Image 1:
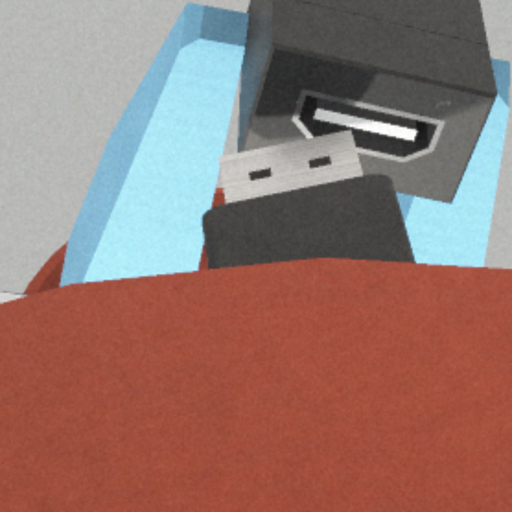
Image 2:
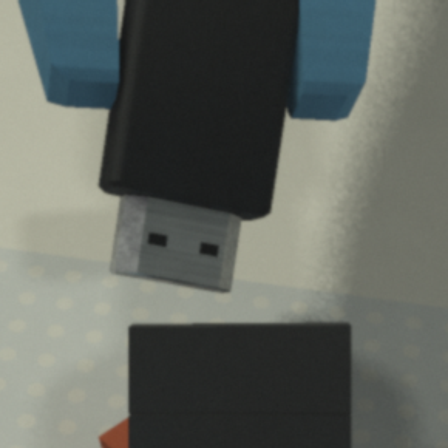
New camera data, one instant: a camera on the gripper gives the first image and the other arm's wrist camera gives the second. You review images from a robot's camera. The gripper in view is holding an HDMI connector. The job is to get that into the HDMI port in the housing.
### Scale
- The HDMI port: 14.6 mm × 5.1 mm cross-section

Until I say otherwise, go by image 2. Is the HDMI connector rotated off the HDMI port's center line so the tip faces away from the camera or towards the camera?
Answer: Away

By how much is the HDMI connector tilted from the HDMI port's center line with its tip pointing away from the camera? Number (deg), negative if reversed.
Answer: +3

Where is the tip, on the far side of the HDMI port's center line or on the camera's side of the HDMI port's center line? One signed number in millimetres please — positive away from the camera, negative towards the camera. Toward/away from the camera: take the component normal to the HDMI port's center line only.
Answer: -1.5

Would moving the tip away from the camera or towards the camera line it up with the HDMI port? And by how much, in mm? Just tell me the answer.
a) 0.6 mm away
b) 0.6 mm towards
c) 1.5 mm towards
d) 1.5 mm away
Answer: d

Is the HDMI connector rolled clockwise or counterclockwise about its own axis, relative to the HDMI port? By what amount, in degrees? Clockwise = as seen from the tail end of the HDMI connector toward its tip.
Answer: 24° counterclockwise

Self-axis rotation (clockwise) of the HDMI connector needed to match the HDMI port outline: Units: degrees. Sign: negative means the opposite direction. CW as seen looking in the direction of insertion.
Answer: +24

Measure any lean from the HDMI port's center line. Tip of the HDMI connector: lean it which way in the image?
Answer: Right

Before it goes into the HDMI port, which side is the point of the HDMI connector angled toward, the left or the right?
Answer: It's angled toward the left.
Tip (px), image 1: [287, 158]
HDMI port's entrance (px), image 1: [365, 128]
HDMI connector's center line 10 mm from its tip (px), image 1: [301, 221]
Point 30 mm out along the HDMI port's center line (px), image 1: [378, 315]
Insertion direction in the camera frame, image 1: [-0.02, -0.65, 0.76]
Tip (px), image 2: [172, 283]
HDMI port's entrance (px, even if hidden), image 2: [243, 329]
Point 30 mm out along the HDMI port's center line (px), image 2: [244, 70]
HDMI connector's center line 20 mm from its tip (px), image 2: [198, 108]
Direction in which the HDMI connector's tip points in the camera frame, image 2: [-0.15, 0.99, 0.05]
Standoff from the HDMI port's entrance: 5.1 mm
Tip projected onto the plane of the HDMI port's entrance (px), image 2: [172, 327]
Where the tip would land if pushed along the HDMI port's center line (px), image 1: [287, 130]

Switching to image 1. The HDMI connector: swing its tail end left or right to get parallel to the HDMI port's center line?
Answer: Left

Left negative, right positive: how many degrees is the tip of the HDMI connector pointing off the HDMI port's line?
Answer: -8°
